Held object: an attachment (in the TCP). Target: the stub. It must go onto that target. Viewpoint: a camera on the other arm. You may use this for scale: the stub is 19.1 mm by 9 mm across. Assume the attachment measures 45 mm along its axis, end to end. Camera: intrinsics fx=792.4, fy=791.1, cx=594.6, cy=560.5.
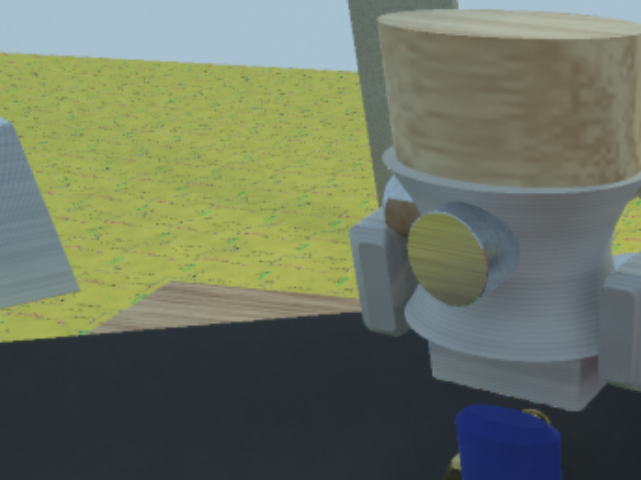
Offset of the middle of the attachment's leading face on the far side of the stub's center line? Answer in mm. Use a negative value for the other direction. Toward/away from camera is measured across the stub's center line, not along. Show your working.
Leading end at [525, 374], stub at [506, 416]
Gap along the axis ≈ 9.4 mm
Pushed straight on, it lands at [528, 428]
Its miss has a component of 13.1 px toward the camera
Scale that way ≈ 3.15 px/mm
Offset = 13.1 / 3.15 = 4.2 mm
Final answer: -4.2
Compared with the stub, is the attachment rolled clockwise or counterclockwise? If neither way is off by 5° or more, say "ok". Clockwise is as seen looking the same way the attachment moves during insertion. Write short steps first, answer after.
Across its leading end, its midline runs from [455, 358] to [600, 391]
Matched to the stub, that would run from [455, 358] to [600, 391]
So it's rolled about 0°
Final answer: ok
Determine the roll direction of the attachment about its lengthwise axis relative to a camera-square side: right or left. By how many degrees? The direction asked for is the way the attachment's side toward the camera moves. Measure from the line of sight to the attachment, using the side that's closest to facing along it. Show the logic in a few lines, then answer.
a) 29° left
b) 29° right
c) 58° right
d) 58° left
Across its leading end, its midline runs from [455, 358] to [600, 391]
Square to the camera, that would run from [443, 376] to [606, 372]
So it's rolled about 29° left
Final answer: a
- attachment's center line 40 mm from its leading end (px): [512, 68]
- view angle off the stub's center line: 60°
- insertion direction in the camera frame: [-0.02, 0.77, 0.64]
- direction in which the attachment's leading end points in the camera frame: [-0.02, 0.76, 0.64]
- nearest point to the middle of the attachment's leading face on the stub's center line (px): [503, 363]
